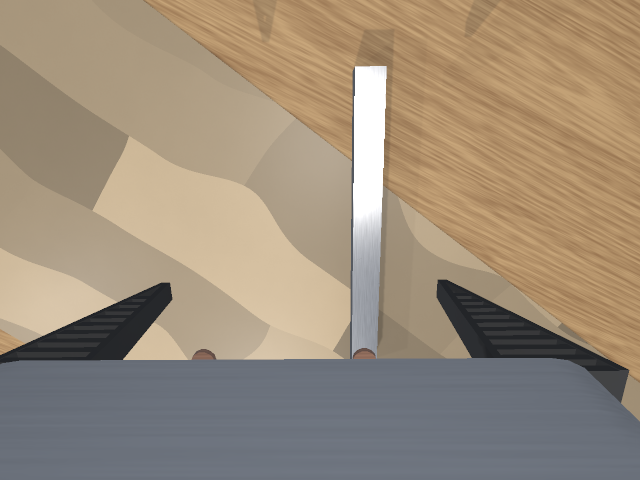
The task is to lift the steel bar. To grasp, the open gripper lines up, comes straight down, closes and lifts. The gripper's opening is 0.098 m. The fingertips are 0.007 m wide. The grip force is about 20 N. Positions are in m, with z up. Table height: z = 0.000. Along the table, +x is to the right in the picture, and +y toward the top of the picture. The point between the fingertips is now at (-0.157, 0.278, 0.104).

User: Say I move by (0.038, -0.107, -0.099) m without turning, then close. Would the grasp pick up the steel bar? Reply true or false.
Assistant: false
